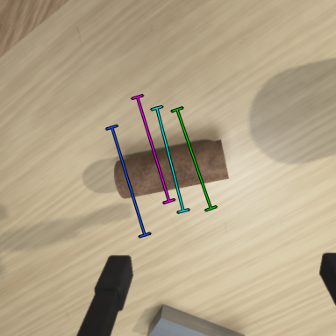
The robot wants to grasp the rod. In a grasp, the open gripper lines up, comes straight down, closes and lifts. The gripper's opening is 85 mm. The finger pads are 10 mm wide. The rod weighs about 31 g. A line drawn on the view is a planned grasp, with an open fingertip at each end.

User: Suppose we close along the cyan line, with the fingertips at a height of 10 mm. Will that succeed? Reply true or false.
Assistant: true
